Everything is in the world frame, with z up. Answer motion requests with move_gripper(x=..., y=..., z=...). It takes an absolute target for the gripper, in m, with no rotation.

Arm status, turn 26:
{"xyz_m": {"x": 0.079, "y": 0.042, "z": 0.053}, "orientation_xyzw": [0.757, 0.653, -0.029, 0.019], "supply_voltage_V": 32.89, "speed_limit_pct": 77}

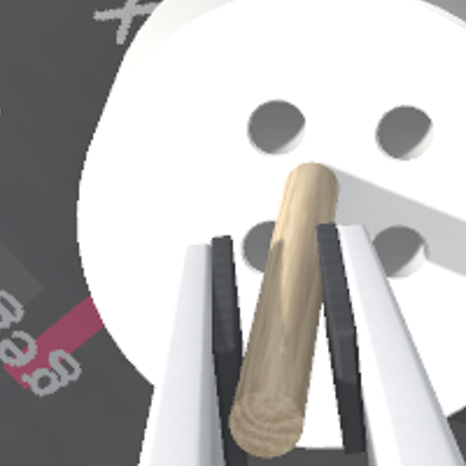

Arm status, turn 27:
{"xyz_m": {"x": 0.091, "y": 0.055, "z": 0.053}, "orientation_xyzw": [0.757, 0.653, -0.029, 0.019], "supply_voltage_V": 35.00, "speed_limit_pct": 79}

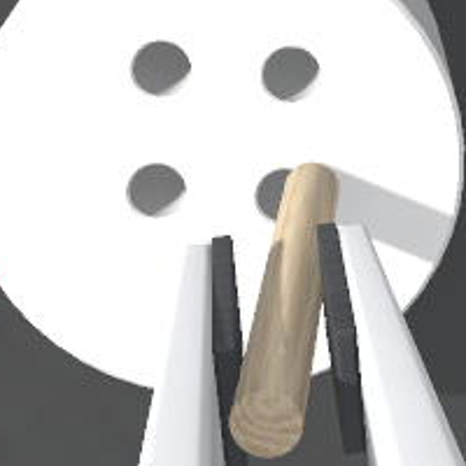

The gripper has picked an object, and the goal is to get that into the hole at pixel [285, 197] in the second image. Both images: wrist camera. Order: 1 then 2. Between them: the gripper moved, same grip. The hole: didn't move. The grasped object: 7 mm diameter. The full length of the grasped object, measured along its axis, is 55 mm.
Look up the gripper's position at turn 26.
{"x": 0.079, "y": 0.042, "z": 0.053}
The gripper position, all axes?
{"x": 0.091, "y": 0.055, "z": 0.053}
